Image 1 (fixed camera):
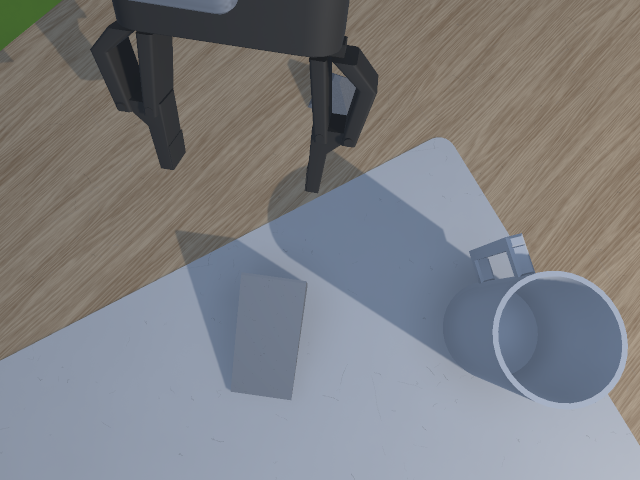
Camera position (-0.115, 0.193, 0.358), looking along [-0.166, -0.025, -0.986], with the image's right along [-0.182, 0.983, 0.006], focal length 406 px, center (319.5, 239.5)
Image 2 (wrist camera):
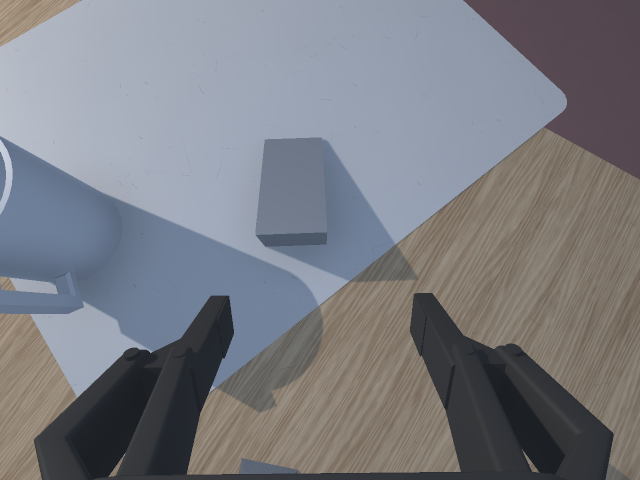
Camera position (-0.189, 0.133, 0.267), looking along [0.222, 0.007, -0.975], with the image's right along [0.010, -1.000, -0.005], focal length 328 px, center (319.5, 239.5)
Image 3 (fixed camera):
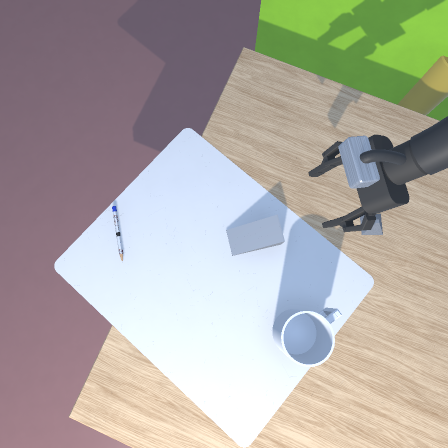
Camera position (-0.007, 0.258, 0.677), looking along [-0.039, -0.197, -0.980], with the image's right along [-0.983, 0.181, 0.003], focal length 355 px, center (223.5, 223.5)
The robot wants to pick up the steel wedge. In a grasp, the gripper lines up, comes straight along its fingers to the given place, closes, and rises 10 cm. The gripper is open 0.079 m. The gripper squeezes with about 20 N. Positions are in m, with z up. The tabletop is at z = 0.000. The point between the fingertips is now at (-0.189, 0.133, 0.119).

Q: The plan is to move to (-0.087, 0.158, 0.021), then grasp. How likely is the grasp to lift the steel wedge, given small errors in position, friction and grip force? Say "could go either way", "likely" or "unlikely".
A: likely

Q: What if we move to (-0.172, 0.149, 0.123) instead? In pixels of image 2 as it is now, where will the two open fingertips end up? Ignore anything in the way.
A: (197, 275) and (376, 273)

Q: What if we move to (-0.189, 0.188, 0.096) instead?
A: (136, 313) and (291, 311)

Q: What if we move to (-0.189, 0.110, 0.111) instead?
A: (286, 315) and (457, 313)

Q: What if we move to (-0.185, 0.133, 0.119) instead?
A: (232, 305) and (411, 303)

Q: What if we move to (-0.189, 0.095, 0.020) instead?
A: (320, 315) and (427, 313)

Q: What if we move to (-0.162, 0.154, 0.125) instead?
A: (185, 252) and (364, 250)

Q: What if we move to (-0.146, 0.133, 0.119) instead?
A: (238, 220) and (407, 218)

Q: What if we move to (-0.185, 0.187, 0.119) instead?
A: (112, 304) and (290, 302)
